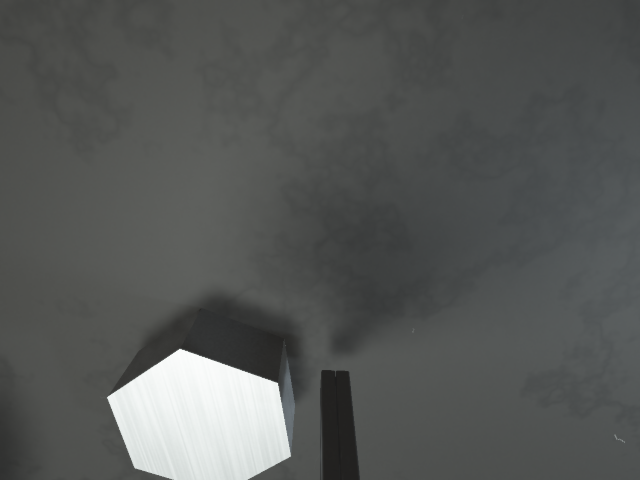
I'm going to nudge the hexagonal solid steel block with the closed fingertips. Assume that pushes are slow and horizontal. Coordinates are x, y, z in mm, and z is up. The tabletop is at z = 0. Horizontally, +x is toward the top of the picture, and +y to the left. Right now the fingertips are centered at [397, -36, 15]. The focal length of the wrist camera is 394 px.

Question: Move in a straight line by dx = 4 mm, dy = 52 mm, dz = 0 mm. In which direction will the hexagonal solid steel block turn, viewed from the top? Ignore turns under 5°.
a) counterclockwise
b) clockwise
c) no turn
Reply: a
